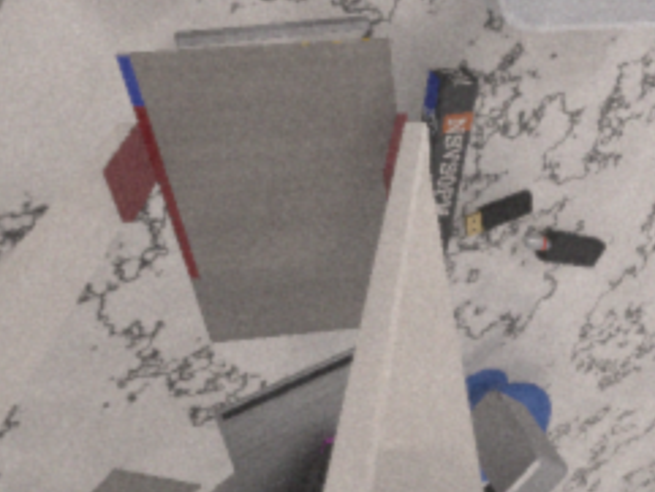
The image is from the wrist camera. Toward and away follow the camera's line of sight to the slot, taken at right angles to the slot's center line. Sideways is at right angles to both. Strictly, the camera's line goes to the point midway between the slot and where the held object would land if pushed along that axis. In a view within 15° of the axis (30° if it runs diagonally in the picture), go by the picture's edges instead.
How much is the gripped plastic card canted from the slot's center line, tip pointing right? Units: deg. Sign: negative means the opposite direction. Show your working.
Tip at (316, 331)
50 mm back along its center line: (285, 184)
If it were straight, that would be at (283, 185)
The difference has a component of 1.6 px right
At about 4.55 px/mm, that's 1.6 / 4.55 = 0.4 mm
Its back end leans asin(0.4 / 50) = 0° that way
Answer: 0
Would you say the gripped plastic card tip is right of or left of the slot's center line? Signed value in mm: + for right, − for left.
1.2
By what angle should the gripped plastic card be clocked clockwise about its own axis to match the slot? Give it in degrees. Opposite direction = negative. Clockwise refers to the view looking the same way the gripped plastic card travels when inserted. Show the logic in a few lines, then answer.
Across its tip, its midline runs from (216, 342) to (412, 322)
Matched to the slot, that would run from (219, 373) to (403, 294)
So it's rolled about 24° clockwise
Answer: -24
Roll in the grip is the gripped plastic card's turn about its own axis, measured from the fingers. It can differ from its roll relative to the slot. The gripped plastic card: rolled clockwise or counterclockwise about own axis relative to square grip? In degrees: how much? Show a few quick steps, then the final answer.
Across its tip, its midline runs from (216, 342) to (412, 322)
Square in the fingers, that would run from (220, 331) to (412, 332)
So it's rolled about 8° counterclockwise
Answer: counterclockwise, 8°
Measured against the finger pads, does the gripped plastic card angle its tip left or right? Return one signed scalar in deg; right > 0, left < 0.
0
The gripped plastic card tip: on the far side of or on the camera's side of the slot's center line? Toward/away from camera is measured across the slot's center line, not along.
camera's side
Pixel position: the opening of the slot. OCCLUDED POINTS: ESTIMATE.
(320, 370)
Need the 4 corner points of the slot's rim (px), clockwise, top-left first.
(221, 412), (406, 327), (410, 333), (223, 419)
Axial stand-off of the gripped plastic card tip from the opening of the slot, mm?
21.8 mm
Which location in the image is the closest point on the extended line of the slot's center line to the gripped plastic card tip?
(308, 319)
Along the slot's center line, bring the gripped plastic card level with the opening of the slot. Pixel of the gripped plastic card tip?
(327, 383)
